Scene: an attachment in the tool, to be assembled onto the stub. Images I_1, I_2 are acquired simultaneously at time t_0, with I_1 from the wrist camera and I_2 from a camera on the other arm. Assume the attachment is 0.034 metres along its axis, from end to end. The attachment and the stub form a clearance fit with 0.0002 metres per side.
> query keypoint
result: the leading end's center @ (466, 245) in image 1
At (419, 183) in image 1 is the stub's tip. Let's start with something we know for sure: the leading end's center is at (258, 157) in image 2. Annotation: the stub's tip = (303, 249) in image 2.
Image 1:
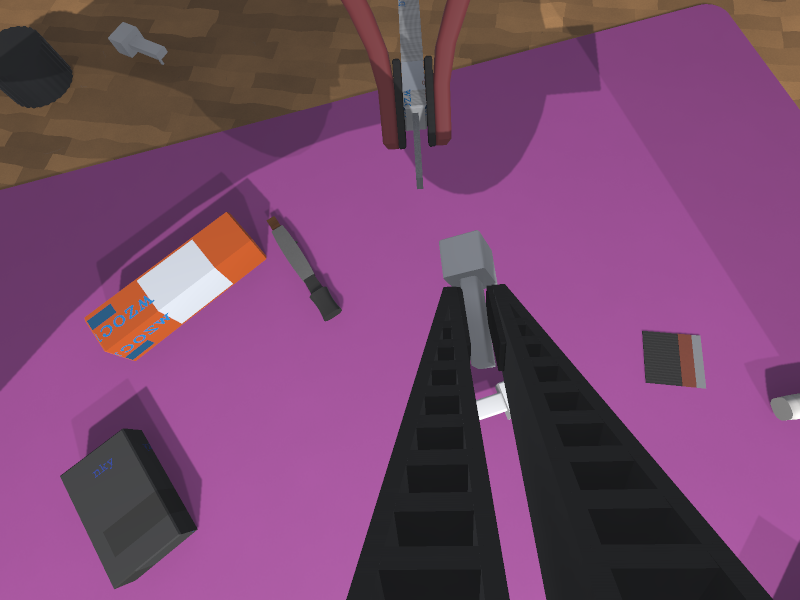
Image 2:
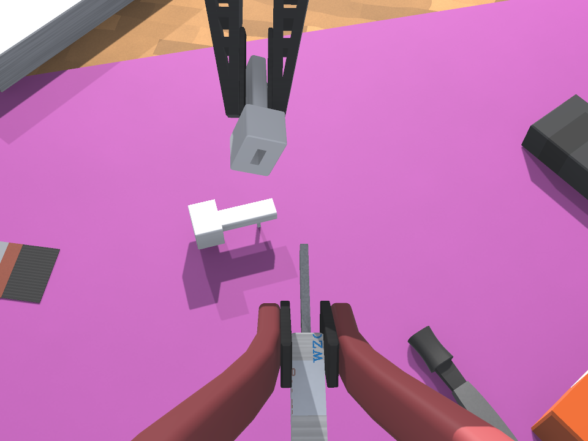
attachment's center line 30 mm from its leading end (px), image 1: (481, 350)
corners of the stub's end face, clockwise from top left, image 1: (416, 178), (422, 177), (423, 188), (416, 189)
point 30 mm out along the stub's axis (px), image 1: (425, 272)
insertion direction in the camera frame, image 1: [-0.04, -0.94, 0.33]
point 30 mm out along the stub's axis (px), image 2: (301, 157)
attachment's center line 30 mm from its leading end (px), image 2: (255, 76)
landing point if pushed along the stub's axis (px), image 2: (256, 237)
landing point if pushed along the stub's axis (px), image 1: (458, 169)
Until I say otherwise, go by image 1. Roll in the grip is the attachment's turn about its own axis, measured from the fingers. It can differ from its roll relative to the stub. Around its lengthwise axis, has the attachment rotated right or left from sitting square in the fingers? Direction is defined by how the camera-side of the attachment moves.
left
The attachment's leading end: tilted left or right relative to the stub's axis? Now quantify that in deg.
left, 2.6°
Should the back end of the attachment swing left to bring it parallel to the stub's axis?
yes
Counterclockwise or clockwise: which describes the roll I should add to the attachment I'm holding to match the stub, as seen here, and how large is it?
Clockwise, 20.2°.
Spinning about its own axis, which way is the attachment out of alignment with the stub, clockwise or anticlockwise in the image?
It's out anticlockwise.
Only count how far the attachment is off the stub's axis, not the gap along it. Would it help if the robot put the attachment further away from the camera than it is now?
Yes
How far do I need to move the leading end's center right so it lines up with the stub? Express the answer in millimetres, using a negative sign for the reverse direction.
-12.1
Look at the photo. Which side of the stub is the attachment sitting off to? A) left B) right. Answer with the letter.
B
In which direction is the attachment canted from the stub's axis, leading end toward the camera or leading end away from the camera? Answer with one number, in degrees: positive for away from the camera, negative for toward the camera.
0.0
